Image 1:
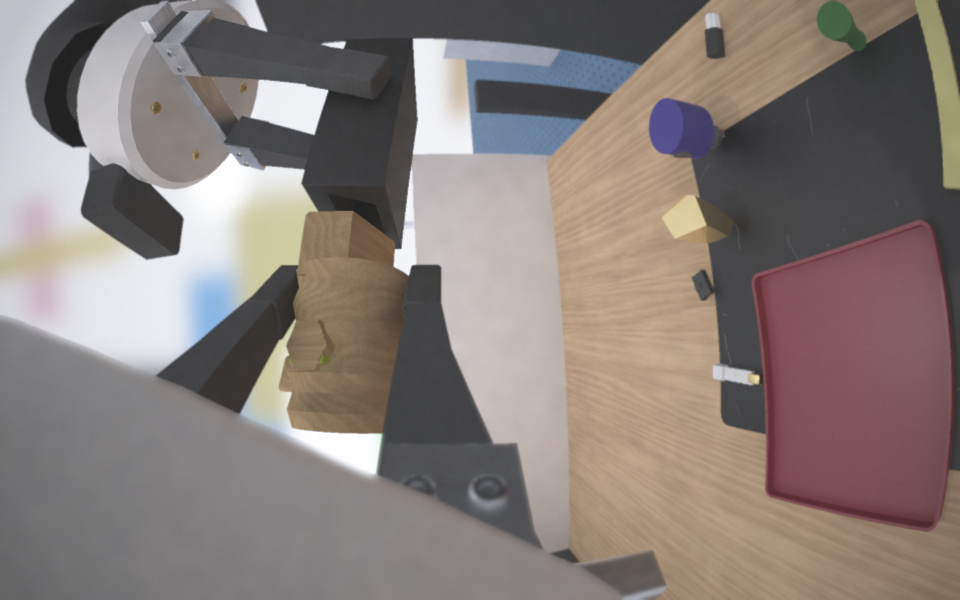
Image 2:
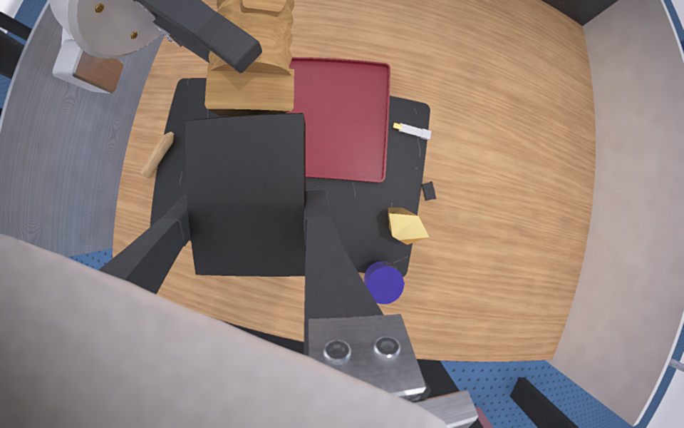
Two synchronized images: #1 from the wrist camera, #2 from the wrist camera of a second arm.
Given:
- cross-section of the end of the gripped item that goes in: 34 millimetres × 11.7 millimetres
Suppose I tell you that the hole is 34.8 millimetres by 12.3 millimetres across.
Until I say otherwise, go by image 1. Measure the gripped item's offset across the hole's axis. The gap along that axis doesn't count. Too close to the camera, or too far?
Too close.
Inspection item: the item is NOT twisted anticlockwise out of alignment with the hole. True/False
False
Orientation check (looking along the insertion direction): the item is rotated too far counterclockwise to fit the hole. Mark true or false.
True
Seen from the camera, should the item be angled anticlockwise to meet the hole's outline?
No
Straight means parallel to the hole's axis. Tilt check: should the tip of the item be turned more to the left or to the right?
right
